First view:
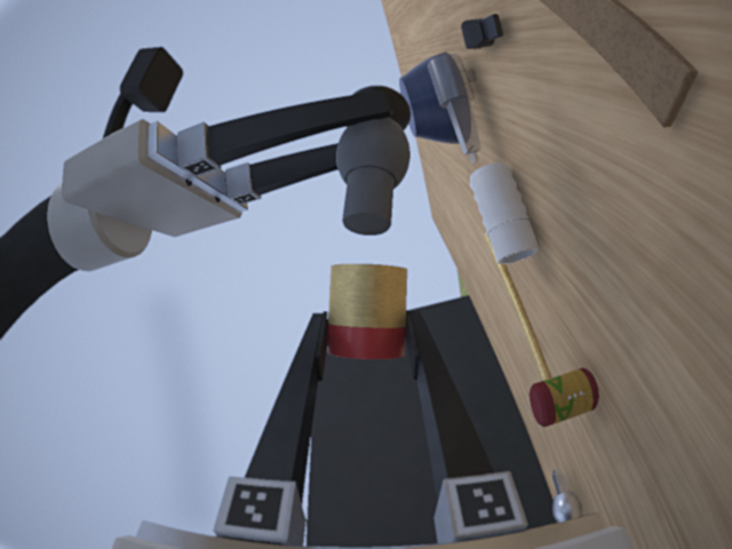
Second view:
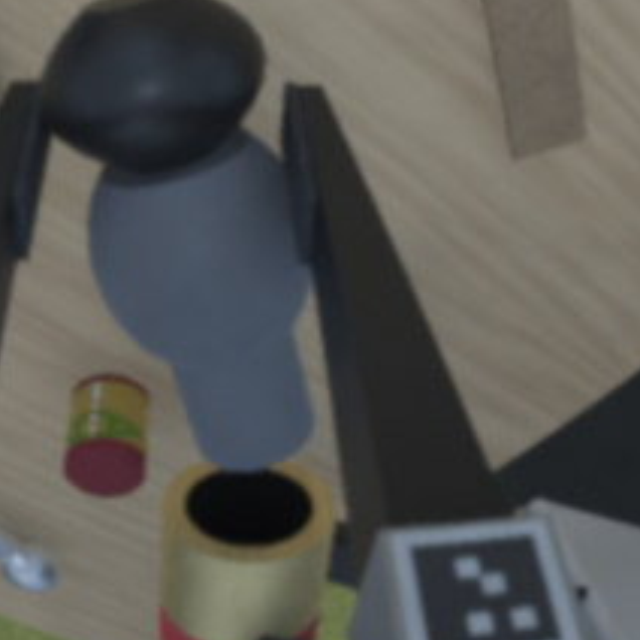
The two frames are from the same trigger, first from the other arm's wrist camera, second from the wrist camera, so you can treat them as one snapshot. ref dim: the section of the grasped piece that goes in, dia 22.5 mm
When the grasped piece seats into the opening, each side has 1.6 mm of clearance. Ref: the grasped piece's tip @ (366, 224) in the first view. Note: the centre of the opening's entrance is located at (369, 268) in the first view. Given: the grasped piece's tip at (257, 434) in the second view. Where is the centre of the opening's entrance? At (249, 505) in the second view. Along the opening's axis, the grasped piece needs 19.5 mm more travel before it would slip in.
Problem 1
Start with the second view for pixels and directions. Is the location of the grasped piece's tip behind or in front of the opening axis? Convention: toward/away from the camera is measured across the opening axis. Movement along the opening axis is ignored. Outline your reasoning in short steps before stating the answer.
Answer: The second view: tip at (257, 434), opening at (249, 505)
The first view: tip at (366, 224), opening at (369, 268)
Let g be the gap along the axis, d the offset away from the second view's camera, and s the offset to the right in the second view
s ≈ 0.4 mm
In the second view it looks 13.4 mm out along the axis: 0.76 g + 0.65 d = 13.4
In the first view it looks -2.0 mm across the axis (right is positive): 0.98 d - 0.22 s = -2.0
Solving: g = 19.3 mm, d = -2.0 mm
So: In front
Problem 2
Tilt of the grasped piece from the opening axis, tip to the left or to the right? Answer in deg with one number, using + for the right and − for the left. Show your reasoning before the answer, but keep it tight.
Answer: Tip at (257, 434)
50 mm back along its center line: (187, 197)
If it were straight, that would be at (273, 188)
The difference has a component of 85.9 px to the left
At about 6.1 px/mm, that's 85.9 / 6.1 = 14.1 mm
Its tail end leans asin(14.1 / 50) = 16° that way, so its tip points to the right
So: 16
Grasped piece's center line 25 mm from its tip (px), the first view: (370, 180)
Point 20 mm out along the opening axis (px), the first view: (371, 223)
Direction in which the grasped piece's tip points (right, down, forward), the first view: [-0.08, 0.93, -0.36]
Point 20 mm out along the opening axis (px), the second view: (255, 425)
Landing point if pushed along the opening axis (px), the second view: (250, 511)
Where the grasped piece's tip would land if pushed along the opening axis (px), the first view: (364, 267)
